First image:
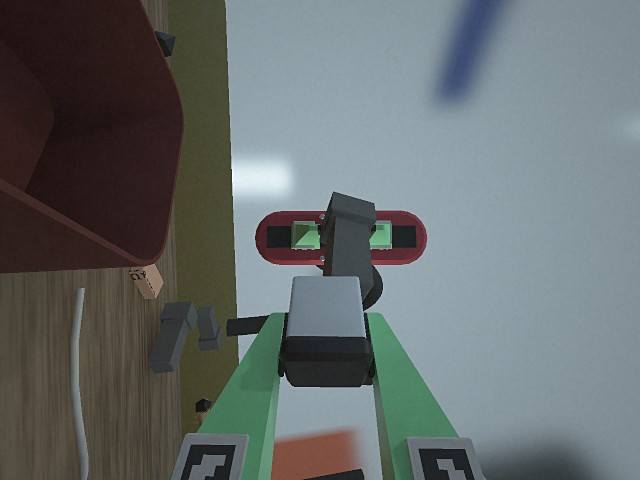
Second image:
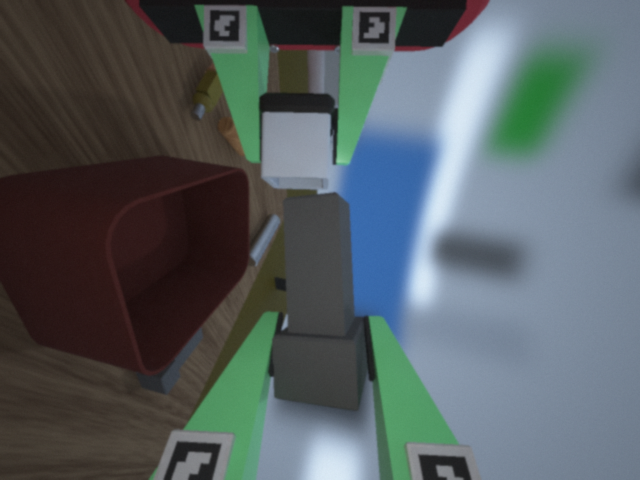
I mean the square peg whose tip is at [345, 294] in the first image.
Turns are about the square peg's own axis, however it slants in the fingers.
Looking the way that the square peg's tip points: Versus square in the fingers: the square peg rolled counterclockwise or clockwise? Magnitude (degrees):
16 deg counterclockwise
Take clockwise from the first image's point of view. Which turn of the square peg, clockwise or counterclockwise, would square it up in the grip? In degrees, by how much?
16 deg counterclockwise
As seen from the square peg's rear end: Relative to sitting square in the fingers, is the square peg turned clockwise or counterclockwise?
counterclockwise
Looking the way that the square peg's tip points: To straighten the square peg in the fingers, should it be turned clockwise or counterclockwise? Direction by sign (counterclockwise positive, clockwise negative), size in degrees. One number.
-16
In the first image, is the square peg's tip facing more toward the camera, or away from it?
toward
